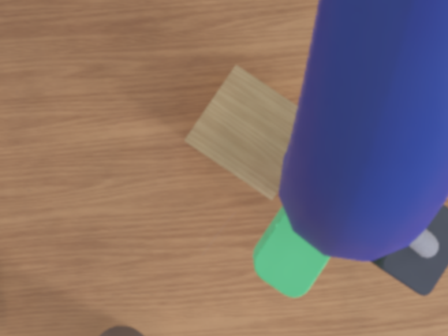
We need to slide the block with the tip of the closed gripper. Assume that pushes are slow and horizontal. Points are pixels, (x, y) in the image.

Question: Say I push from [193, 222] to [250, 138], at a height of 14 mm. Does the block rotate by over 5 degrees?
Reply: No
